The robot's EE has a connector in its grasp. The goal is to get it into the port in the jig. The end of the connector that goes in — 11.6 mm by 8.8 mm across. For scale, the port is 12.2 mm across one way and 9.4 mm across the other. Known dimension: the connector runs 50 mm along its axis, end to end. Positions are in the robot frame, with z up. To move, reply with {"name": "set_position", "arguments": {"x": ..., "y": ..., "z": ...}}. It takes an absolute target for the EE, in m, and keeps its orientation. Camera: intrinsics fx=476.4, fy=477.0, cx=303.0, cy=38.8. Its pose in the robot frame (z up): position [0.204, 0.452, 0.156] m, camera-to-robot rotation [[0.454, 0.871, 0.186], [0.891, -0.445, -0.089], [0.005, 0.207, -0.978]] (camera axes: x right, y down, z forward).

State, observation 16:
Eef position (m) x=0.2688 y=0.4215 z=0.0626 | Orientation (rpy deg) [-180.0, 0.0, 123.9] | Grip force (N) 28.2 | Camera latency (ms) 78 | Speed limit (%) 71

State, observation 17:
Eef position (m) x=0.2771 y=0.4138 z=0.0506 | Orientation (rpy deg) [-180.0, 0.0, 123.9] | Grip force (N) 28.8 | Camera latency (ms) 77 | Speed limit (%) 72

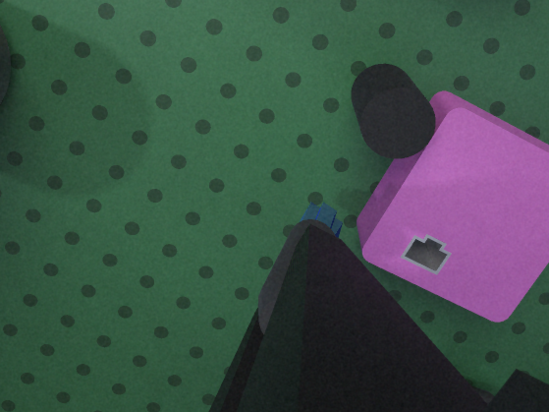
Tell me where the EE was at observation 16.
x=0.2688 y=0.4215 z=0.0626
